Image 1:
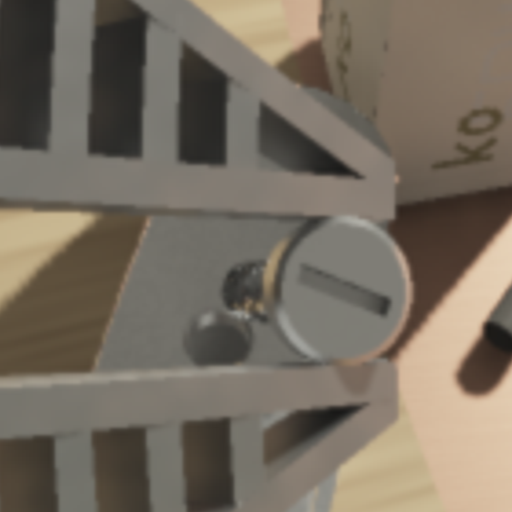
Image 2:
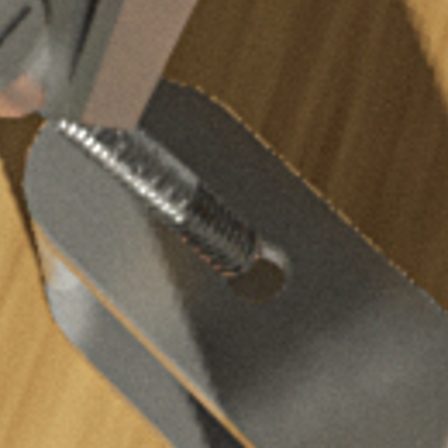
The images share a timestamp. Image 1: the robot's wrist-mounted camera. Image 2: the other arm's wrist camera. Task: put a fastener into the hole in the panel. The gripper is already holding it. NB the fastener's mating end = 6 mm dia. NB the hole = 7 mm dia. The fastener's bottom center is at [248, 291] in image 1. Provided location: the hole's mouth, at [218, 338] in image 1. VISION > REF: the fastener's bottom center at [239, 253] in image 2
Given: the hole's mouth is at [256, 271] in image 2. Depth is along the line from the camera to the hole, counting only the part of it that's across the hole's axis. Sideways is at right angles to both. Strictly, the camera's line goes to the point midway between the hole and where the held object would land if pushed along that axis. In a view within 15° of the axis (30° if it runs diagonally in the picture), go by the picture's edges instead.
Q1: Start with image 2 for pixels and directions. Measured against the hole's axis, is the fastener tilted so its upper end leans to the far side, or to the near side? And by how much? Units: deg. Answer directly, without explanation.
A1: far side, 6°
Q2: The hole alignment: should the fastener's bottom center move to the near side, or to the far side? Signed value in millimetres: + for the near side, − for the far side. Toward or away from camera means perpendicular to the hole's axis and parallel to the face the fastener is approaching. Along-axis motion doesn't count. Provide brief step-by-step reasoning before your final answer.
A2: Image 2: bottom at [239, 253], hole at [256, 271]
Image 1: bottom at [248, 291], hole at [218, 338]
Let g be the gap along the axis, d the offset away from image 2's camera, and s the offset to the right in image 2
s ≈ -1.8 mm
In image 2 it looks 1.9 mm out along the axis: 0.47 g + 0.88 d + 0.01 s = 1.9
In image 1 it looks 4.4 mm out along the axis: 0.47 g - 0.42 d + 0.77 s = 4.4
Solving: g = 9.7 mm, d = -3.0 mm
So: -3.0
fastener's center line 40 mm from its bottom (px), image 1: [340, 291]
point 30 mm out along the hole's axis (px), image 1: [209, 177]
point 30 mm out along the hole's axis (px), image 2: [254, 129]
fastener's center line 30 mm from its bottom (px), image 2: [73, 104]
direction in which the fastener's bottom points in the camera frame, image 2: [0.45, 0.46, 0.76]
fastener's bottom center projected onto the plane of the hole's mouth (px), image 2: [240, 295]
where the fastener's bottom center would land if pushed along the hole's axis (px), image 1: [249, 337]
